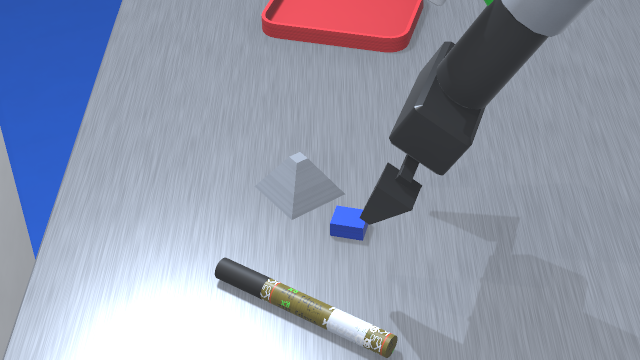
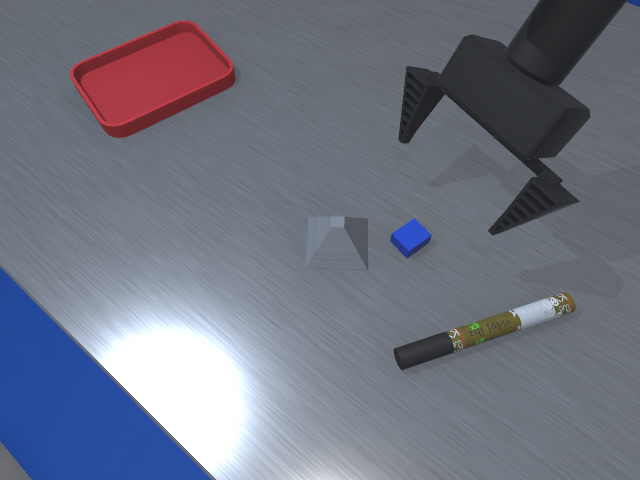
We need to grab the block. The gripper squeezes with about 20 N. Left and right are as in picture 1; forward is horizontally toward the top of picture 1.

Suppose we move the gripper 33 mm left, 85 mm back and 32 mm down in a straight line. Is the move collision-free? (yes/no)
yes
